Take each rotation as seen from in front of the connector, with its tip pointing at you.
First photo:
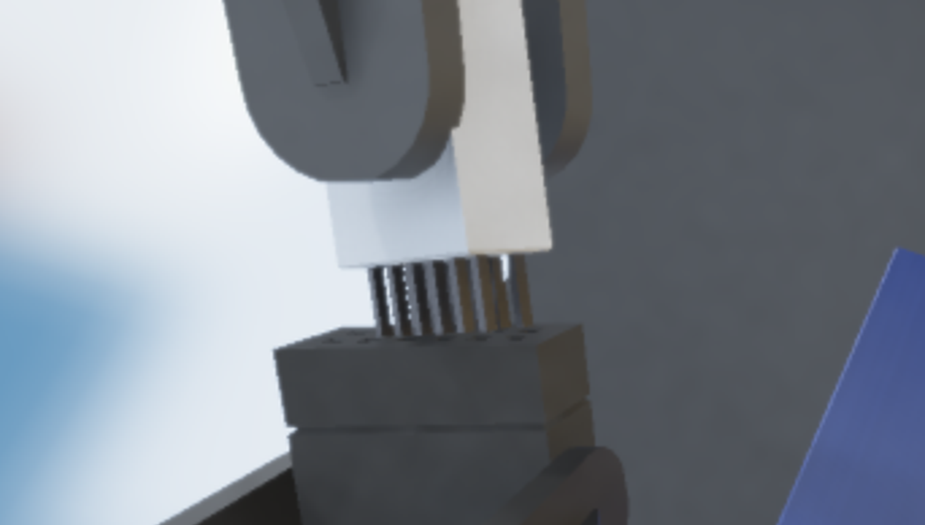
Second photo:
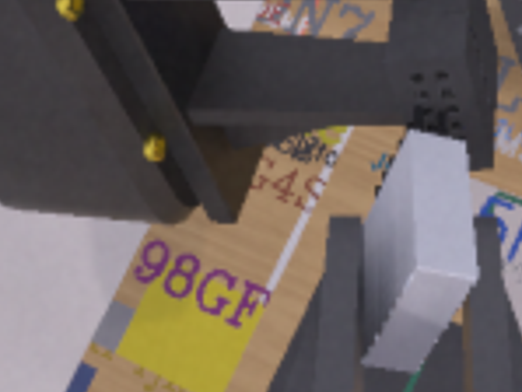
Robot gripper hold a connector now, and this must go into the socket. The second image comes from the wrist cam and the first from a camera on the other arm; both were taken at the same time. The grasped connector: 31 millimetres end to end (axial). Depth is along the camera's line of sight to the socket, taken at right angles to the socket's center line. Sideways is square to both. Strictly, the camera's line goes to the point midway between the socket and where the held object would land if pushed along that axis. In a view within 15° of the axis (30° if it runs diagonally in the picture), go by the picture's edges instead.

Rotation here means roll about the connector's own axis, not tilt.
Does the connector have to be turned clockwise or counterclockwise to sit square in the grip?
Clockwise
